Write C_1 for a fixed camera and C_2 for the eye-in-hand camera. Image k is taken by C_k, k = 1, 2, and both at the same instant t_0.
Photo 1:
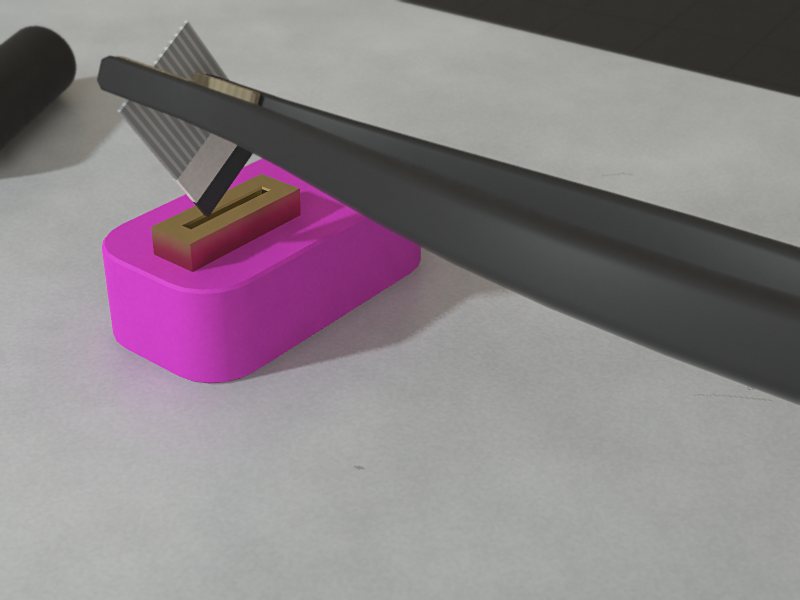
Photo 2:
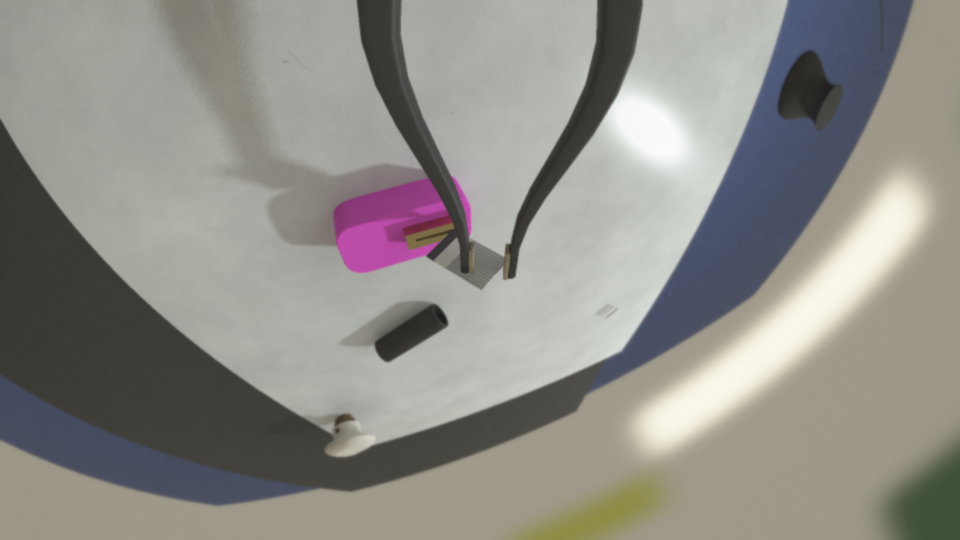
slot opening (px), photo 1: [227, 207]
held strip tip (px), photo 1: [236, 173]
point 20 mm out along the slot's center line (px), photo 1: [219, 91]
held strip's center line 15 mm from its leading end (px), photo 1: [191, 115]
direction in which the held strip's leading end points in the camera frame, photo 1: [0.34, 0.50, 0.80]
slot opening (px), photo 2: [436, 235]
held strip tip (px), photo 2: [440, 242]
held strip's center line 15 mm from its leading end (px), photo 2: [470, 259]
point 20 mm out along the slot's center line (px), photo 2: [450, 271]
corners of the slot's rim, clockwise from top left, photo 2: [415, 239], [456, 228], [456, 231], [415, 242]
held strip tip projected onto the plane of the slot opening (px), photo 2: [435, 231]
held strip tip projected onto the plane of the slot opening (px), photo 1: [238, 211]
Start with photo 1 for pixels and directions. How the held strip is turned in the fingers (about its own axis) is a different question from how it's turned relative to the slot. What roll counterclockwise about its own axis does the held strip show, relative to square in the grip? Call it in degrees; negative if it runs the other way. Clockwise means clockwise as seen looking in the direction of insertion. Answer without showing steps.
3
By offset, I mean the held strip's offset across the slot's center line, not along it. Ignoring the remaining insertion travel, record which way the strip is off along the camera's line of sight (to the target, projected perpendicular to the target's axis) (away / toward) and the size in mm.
Toward, 1.9 mm
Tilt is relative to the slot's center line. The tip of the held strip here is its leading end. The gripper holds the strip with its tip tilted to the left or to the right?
The tip is tilted to the right.
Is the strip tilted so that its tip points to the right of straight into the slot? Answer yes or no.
yes
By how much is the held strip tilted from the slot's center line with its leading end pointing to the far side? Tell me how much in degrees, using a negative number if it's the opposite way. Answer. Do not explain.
24
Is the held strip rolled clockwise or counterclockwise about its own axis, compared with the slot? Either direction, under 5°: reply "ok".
ok
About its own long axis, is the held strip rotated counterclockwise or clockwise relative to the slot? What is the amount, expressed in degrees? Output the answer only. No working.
counterclockwise, 1°
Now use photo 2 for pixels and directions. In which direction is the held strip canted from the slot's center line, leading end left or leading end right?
left
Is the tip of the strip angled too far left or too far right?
Too far left
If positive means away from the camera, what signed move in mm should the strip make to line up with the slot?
+2.5 mm
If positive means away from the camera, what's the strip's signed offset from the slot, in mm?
-2.5 mm
